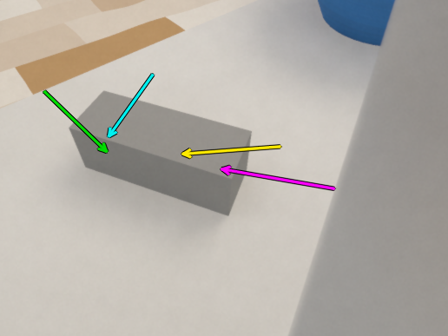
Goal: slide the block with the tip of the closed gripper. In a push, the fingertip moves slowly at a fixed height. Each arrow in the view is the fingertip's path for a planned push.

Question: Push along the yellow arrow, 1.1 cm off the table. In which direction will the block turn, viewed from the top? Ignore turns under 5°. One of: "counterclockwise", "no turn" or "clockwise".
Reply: clockwise
